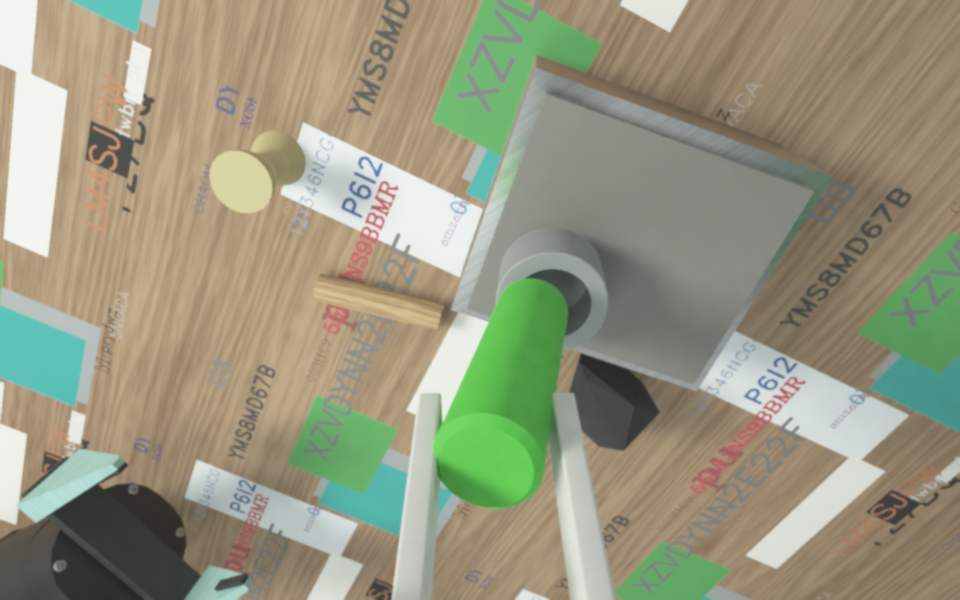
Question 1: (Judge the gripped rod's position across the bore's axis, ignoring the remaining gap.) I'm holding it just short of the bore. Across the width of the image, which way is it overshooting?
To the left.
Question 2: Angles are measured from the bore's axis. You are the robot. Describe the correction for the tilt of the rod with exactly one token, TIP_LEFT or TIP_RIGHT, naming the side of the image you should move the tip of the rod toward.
TIP_LEFT
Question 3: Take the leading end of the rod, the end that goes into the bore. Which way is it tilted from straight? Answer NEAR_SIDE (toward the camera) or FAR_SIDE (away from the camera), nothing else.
FAR_SIDE
